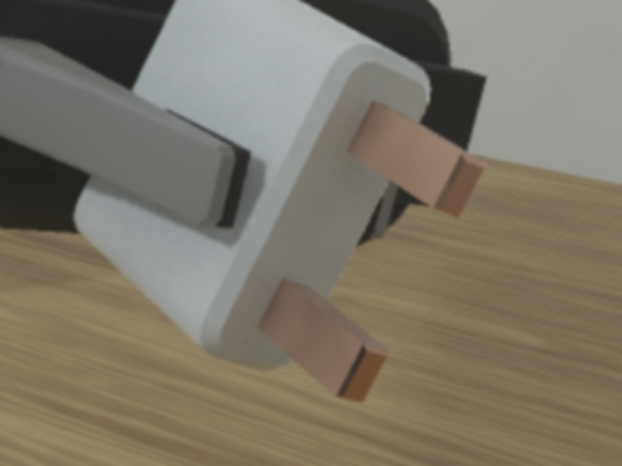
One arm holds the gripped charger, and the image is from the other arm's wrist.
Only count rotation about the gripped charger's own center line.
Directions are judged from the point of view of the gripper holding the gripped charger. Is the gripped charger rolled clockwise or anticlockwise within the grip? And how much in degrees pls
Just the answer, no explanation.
12° anticlockwise

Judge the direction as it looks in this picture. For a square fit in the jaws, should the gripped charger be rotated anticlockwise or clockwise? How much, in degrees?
12° anticlockwise

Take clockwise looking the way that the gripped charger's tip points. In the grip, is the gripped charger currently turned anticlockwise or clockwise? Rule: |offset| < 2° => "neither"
anticlockwise
